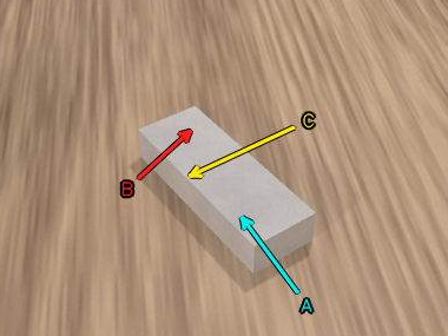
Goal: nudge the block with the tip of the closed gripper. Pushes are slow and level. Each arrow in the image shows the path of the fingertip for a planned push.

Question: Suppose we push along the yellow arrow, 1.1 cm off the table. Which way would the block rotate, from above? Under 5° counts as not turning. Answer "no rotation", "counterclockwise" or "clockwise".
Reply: counterclockwise
